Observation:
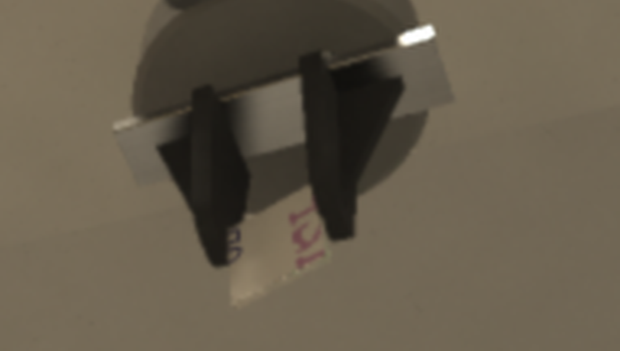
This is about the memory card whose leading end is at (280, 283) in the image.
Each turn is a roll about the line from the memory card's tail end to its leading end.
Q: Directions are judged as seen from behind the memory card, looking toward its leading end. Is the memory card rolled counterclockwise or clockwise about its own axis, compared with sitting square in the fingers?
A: Clockwise

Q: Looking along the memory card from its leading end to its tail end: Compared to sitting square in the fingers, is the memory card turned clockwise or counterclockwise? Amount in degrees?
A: 17 deg counterclockwise
